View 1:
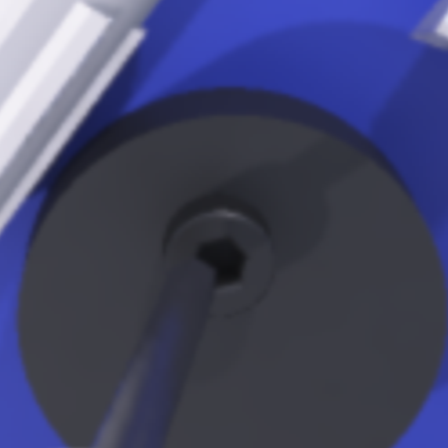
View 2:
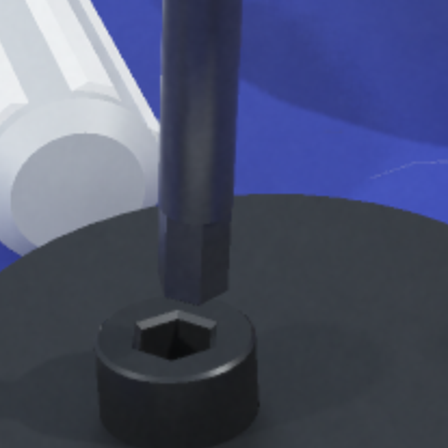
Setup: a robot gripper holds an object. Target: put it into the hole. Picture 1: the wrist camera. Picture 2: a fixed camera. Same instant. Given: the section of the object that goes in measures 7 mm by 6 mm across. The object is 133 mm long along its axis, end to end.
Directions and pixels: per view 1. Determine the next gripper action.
Tilt the object's tail end 8° right and 3° to the far side, pivoting on its tip. Twist it 14° clockwise, as seen from its tail end. Move the object 4 mm right and 1 mm to the far side. Then guide it straight in.
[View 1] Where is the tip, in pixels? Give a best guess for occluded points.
[193, 280]
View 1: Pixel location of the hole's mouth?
[220, 265]
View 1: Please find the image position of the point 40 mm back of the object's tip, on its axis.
[149, 392]
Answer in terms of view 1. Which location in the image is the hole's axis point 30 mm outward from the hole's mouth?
[230, 349]
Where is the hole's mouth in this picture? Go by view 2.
[174, 335]
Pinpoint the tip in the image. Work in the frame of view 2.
[192, 285]
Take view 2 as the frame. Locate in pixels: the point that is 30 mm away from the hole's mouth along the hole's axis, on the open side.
[157, 58]
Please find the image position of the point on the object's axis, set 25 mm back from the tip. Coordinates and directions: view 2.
[200, 67]
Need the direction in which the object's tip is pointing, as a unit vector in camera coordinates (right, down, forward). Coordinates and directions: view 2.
[-0.05, 0.79, 0.61]
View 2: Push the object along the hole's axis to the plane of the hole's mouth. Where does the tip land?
[196, 353]
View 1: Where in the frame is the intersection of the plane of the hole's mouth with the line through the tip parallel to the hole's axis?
[191, 261]
